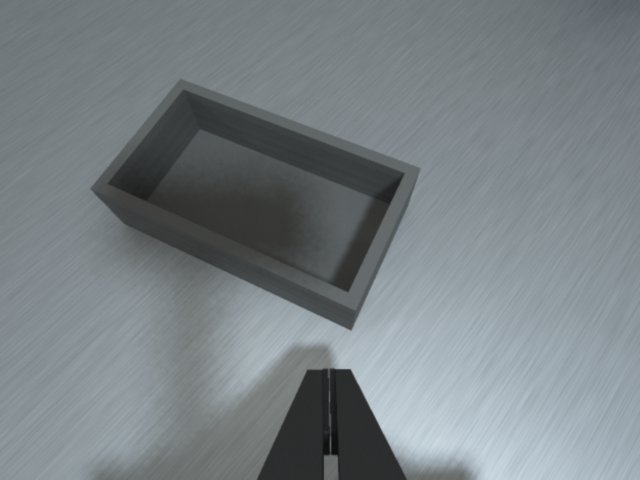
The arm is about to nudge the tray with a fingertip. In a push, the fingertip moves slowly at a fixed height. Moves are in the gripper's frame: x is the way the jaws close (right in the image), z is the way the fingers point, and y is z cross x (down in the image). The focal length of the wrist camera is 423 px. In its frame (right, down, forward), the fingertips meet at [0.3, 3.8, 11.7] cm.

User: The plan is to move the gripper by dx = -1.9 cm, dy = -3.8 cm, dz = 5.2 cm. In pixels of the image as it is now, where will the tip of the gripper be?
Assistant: [270, 182]

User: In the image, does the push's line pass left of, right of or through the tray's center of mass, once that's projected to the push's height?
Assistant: Right of it

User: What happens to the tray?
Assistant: It slides, and turns counterclockwise by about 25° (seen from above).

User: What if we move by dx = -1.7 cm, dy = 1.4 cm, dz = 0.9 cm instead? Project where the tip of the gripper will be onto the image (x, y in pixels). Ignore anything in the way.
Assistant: [275, 388]

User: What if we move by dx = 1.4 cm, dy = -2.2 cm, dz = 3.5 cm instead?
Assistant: [368, 246]
